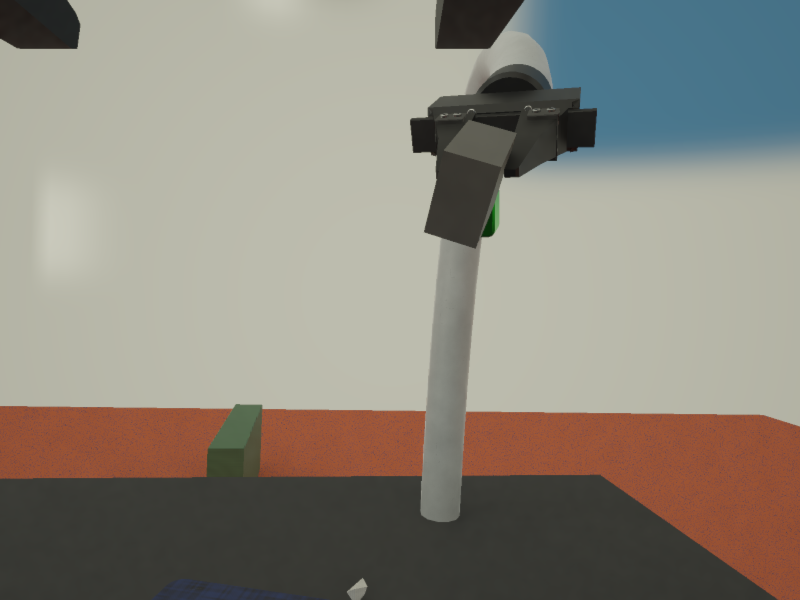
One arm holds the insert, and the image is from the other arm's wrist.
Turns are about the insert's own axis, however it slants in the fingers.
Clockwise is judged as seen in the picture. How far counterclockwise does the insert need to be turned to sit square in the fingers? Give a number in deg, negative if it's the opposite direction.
18

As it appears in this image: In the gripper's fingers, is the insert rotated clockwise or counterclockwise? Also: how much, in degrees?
18° clockwise

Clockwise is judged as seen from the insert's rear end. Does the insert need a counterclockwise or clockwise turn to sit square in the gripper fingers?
Clockwise
